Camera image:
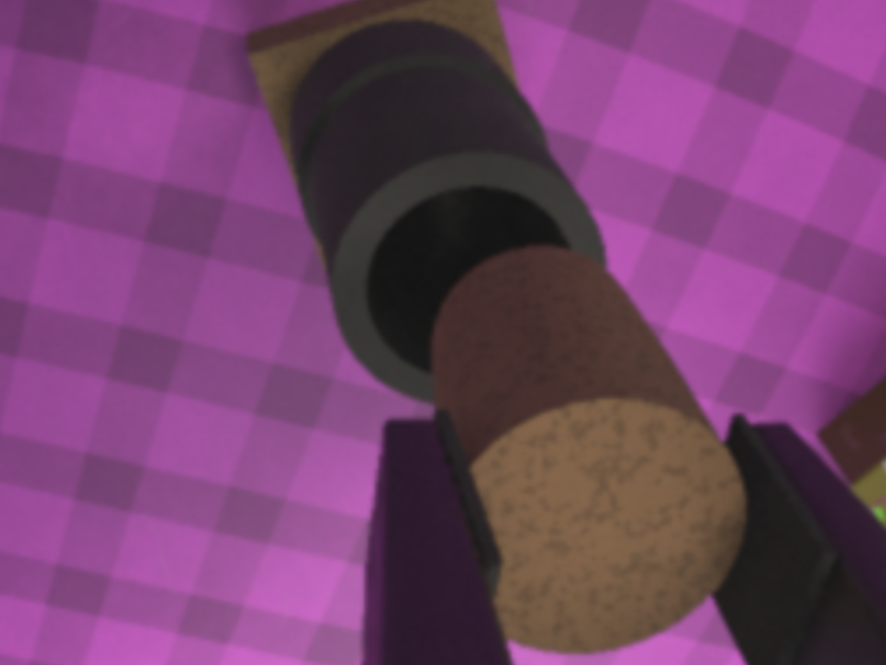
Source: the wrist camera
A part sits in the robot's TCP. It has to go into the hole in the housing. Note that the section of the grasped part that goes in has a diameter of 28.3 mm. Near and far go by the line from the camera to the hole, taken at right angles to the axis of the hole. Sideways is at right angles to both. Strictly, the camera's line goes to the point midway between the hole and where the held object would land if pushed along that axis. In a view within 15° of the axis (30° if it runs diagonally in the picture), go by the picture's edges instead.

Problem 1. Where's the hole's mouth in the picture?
(472, 286)

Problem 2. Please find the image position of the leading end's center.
(536, 343)

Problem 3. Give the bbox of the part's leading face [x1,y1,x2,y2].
[433, 247, 637, 433]

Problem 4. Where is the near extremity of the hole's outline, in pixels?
(430, 196)

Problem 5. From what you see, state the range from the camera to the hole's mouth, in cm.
16.8 cm

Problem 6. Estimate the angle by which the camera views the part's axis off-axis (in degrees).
29

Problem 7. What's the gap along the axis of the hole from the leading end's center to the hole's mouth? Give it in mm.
18 mm

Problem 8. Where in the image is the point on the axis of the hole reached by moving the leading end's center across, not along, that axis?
(498, 351)

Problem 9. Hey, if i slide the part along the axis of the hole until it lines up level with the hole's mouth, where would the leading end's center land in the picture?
(506, 279)

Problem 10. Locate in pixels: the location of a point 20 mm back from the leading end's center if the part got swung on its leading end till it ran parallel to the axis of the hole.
(575, 432)

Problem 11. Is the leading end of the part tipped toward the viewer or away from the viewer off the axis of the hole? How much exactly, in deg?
3° away

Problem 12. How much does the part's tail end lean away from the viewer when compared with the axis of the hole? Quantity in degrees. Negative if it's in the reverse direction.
-3

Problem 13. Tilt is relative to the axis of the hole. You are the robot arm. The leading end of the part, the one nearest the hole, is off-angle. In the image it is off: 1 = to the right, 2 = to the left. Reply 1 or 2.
1

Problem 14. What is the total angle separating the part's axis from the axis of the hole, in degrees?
4
